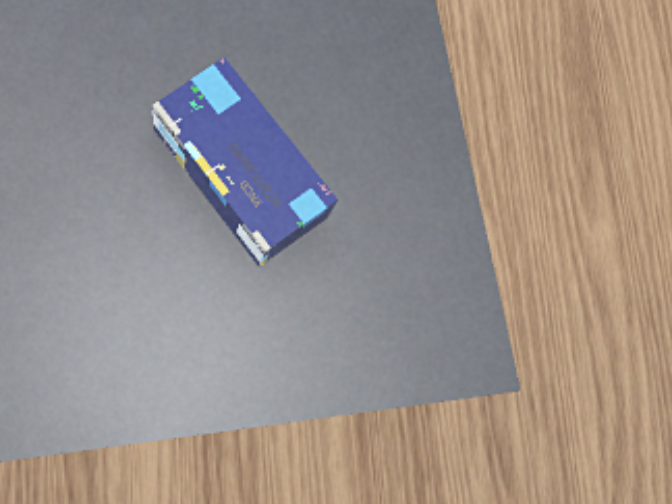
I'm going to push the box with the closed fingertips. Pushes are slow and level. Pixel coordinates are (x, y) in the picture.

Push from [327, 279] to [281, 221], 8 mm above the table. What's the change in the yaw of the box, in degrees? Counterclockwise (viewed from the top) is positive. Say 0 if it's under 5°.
0
